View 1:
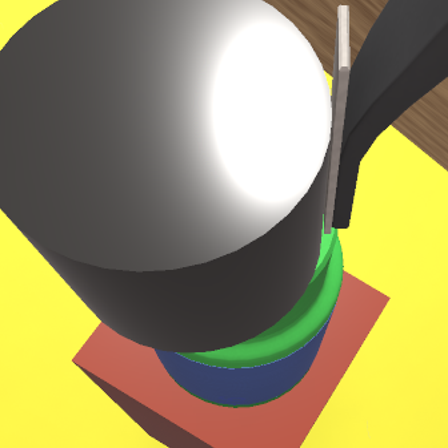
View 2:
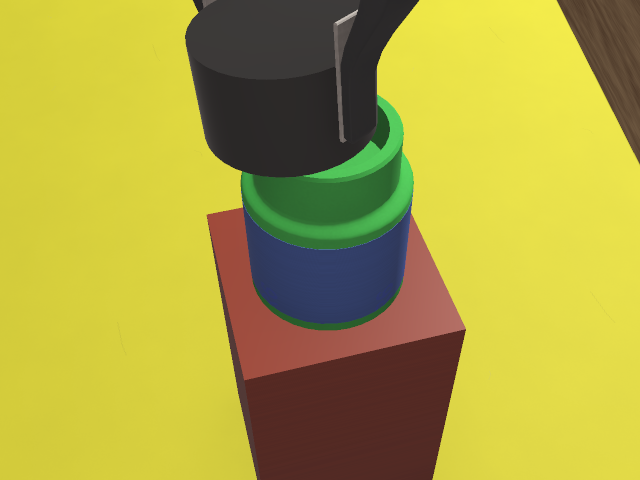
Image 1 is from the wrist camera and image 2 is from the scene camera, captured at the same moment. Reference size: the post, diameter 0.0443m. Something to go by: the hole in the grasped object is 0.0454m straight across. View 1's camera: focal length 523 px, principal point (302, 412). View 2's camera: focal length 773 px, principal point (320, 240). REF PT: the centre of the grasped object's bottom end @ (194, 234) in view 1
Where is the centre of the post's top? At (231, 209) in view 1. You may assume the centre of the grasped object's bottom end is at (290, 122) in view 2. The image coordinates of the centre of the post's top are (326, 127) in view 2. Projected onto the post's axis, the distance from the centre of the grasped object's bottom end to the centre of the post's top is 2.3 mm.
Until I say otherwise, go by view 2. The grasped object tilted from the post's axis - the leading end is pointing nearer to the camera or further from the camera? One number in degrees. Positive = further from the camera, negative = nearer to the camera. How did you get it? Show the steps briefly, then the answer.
If it were straight, the grasped object would be seen about 50° from end-on
It's seen about 55° from end-on
Its top leans 55 - 50 = 5° further from the camera, so its leading end points nearer to the camera
So: -5

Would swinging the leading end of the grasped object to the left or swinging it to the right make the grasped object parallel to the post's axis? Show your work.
Leading end at (290, 122)
30 mm back along its center line: (280, 27)
If it were straight, that would be at (286, 31)
The difference has a component of 5.7 px to the left
At about 3.9 px/mm, that's 5.7 / 3.9 = 1.5 mm
Its top leans asin(1.5 / 30) = 3° that way, so its leading end points to the right
So: Left

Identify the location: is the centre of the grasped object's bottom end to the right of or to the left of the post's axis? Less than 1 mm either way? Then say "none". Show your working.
Leading end at (290, 122), post at (326, 127)
Gap along the axis ≈ 2.3 mm
Pushed straight on, it lands at (291, 128)
Its miss has a component of 35.5 px to the left
Scale that way ≈ 3.49 px/mm
Offset = 35.5 / 3.49 = 10.2 mm
So: Left

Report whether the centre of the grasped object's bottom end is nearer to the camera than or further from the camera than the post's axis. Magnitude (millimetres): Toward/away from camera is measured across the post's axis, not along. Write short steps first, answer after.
View 2: leading end at (290, 122), post at (326, 127)
View 1: leading end at (194, 234), post at (231, 209)
Let g be the gap along the axis, d the offset away from view 2's camera, and s the offset to the right in view 2
s ≈ -10.2 mm
In view 2 it looks 1.3 mm out along the axis: 0.76 g + 0.64 d + 0.02 s = 1.3
In view 1 it looks -7.4 mm across the axis (right is positive): -0.67 d + 0.75 s = -7.4
Solving: g = 2.3 mm, d = -0.4 mm
So: Nearer, 0.4 mm
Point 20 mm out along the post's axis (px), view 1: (228, 136)
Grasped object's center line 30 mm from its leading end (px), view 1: (154, 111)
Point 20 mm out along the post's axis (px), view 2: (326, 69)
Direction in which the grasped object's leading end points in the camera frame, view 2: [0.06, 0.71, 0.70]
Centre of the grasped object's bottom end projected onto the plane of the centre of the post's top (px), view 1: (196, 240)

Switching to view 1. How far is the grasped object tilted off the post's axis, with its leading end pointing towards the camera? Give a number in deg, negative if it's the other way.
1
